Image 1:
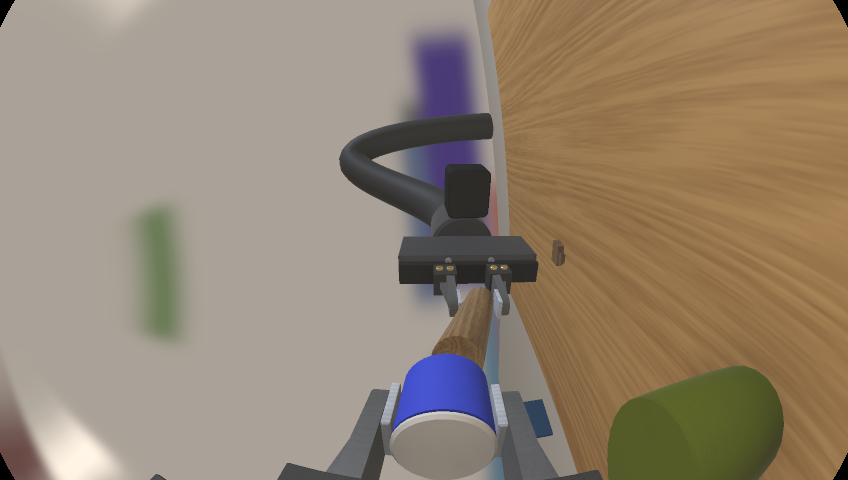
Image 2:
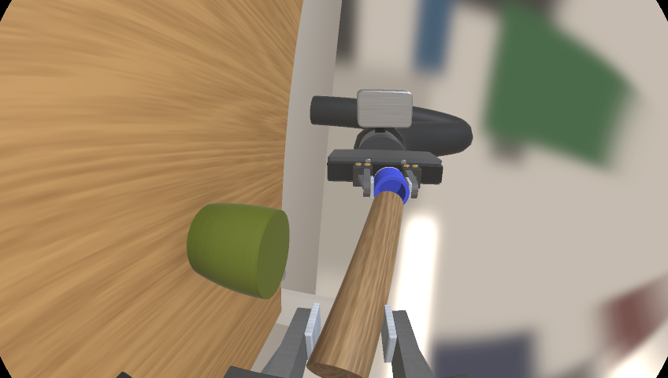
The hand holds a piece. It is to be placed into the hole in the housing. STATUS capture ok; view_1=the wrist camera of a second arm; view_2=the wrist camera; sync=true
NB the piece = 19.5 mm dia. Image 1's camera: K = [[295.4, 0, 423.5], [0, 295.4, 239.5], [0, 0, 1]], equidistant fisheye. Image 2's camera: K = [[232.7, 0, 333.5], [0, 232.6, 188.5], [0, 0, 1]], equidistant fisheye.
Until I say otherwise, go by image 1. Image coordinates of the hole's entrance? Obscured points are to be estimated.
(445, 387)
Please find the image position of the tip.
(457, 360)
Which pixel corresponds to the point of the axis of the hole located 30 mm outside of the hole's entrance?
(446, 341)
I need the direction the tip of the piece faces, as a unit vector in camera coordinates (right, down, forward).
[-0.26, 0.01, -0.97]
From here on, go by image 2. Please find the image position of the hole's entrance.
(391, 193)
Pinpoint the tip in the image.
(388, 204)
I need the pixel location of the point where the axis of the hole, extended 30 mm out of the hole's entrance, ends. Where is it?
(396, 211)
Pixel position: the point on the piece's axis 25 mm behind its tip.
(382, 228)
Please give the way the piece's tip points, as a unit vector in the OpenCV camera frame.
[0.32, -0.45, 0.84]
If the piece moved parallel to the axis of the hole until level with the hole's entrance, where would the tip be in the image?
(386, 195)
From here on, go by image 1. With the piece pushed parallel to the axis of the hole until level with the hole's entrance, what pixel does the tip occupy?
(458, 390)
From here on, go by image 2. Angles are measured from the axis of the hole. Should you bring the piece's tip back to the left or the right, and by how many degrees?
The left, 12°
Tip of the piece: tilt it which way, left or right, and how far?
12° to the left
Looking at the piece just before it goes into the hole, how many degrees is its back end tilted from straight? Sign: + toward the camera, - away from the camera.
-5°
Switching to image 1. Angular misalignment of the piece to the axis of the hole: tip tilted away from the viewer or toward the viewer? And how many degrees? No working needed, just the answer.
toward, 9°
